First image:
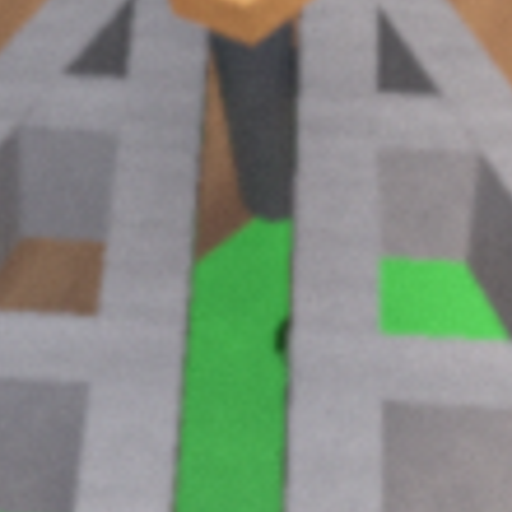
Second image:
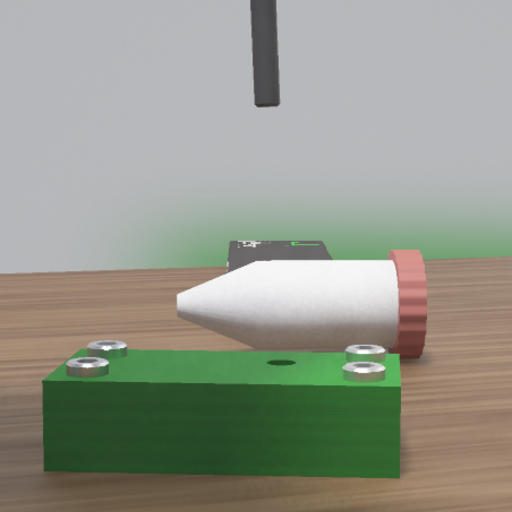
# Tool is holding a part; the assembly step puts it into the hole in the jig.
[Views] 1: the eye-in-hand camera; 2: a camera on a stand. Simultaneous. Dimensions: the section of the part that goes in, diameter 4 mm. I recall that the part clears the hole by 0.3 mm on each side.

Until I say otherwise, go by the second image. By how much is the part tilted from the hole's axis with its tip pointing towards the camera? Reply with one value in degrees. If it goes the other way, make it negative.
3
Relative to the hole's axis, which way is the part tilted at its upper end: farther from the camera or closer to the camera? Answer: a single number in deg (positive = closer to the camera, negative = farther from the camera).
-3
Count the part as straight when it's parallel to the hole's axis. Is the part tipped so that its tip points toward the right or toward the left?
Its tip points toward the right.
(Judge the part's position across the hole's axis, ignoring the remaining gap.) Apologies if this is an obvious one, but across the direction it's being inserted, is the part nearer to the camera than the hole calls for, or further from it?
further
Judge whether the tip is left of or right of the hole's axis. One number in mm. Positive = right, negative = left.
-2.3
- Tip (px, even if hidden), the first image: (274, 189)
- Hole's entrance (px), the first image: (307, 342)
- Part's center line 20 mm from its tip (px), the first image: (258, 78)
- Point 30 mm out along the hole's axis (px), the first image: (325, 235)
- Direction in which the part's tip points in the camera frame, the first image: [0.07, 0.40, 0.92]
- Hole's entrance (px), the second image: (281, 362)
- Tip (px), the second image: (267, 106)
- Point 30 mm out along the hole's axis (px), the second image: (282, 172)
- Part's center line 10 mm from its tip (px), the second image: (264, 41)
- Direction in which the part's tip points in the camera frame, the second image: [0.04, 1.00, 0.08]
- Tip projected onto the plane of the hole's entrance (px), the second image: (266, 359)
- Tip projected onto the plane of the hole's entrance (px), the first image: (260, 341)
